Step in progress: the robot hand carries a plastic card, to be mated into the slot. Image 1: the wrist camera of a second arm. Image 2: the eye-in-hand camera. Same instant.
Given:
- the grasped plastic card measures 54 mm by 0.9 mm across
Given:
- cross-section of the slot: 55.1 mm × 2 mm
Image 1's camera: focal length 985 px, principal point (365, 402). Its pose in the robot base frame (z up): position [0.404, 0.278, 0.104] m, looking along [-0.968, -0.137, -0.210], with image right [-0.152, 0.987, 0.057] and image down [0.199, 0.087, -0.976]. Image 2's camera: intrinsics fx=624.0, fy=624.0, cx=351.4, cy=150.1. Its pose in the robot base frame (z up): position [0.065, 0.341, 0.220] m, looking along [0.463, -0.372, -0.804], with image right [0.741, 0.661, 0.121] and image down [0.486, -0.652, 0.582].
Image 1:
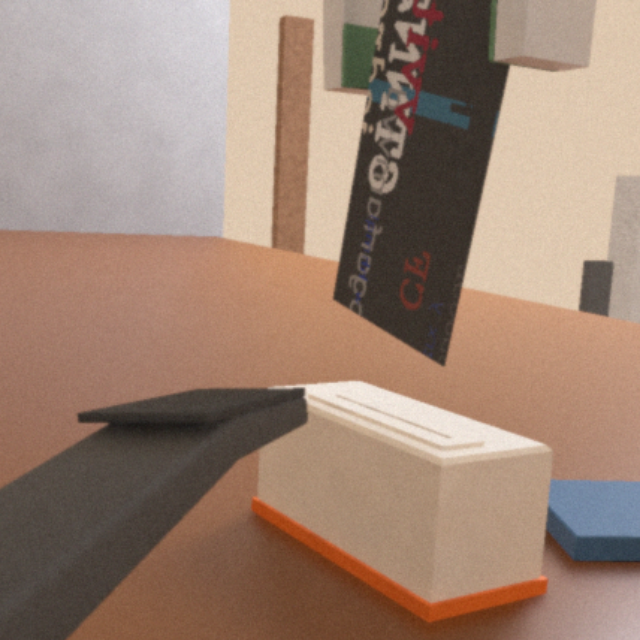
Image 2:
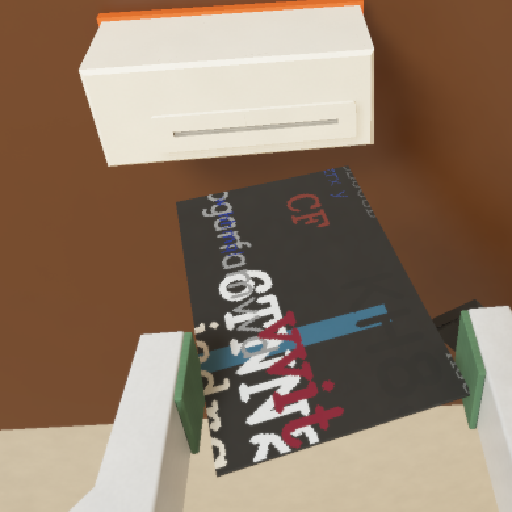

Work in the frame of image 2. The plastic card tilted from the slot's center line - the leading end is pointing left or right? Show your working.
Leading end at (264, 183)
50 mm back along its center line: (305, 302)
If it were straight, that would be at (266, 311)
The difference has a component of 39.0 px right
At about 4.09 px/mm, that's 39.0 / 4.09 = 9.5 mm
Its tail end leans asin(9.5 / 50) = 11° that way, so its leading end points left
Answer: left
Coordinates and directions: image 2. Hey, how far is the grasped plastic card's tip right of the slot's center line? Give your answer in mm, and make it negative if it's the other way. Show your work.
Leading end at (264, 183), slot at (256, 128)
Gap along the axis ≈ 24.4 mm
Pushed straight in, it lands at (264, 139)
Its miss has a component of 7.2 px right
Scale that way ≈ 2.99 px/mm
Offset = 7.2 / 2.99 = 2.4 mm
Answer: 2.4
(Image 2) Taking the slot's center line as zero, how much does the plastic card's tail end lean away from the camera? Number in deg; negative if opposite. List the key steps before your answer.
If it were straight, the plastic card would be seen about 39° from end-on
It's seen about 38° from end-on
Its tail end leans 39 - 38 = 1° towards the camera, so its leading end points away from the camera
Answer: -1
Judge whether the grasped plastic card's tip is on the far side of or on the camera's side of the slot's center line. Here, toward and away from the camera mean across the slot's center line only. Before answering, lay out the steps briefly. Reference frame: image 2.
Image 2: leading end at (264, 183), slot at (256, 128)
Image 1: leading end at (384, 330), slot at (389, 415)
Let g be the gap along the axis, d the offset away from image 2's camera, and s the offset to the right in image 2
s ≈ 2.4 mm
In image 2 it looks 17.3 mm out along the axis: 0.55 g + 0.83 d - 0.01 s = 17.3
In image 1 it looks 22.8 mm out along the axis: 0.98 g - 0.11 d - 0.19 s = 22.8
Solving: g = 24.3 mm, d = 4.8 mm
Answer: far side
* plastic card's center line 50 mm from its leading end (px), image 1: (420, 145)
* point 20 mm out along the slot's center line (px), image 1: (393, 344)
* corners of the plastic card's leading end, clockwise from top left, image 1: (334, 301), (337, 301), (441, 364), (438, 364)
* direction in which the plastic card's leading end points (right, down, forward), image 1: [-0.17, 0.92, 0.35]
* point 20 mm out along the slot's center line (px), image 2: (256, 163)
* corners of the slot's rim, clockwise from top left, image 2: (174, 132), (337, 119), (337, 123), (175, 137)
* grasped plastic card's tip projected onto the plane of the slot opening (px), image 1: (379, 417)
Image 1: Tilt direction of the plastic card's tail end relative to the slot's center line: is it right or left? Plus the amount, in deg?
right, 7°
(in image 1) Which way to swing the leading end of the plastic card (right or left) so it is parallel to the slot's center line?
right
